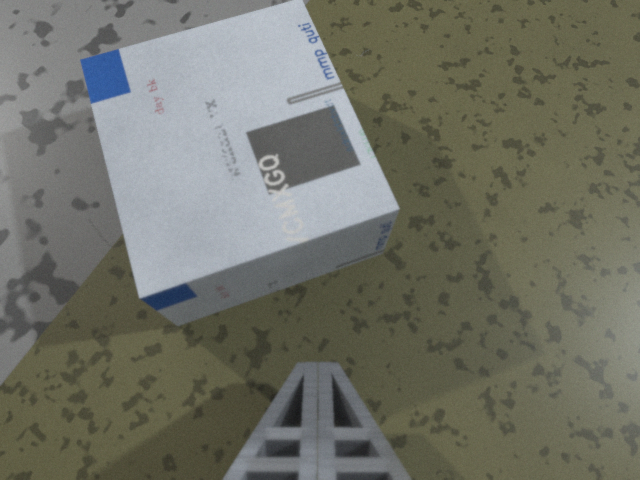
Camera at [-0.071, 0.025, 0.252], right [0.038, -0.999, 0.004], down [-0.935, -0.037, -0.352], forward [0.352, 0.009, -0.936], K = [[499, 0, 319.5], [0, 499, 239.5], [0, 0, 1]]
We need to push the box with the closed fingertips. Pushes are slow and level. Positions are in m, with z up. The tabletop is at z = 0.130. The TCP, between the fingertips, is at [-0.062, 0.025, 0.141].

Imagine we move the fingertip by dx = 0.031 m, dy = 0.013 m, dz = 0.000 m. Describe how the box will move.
It slides along with almost no turn.

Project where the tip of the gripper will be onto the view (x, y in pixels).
[269, 245]
